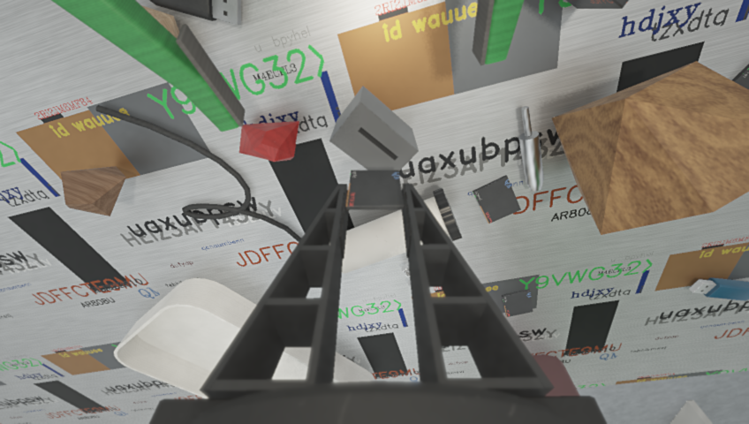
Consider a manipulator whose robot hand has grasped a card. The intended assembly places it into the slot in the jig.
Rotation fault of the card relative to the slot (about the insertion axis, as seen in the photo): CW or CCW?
CCW

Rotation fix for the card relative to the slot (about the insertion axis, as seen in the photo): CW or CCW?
CW

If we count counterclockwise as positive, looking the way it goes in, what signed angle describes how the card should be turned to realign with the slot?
-40°

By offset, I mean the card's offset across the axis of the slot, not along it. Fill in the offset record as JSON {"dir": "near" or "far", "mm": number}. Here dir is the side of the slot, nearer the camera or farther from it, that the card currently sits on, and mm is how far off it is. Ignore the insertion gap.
{"dir": "far", "mm": 11.2}

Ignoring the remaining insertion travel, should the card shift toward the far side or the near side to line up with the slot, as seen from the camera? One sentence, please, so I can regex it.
It should shift toward the near side.

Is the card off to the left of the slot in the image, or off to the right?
It's off to the left.
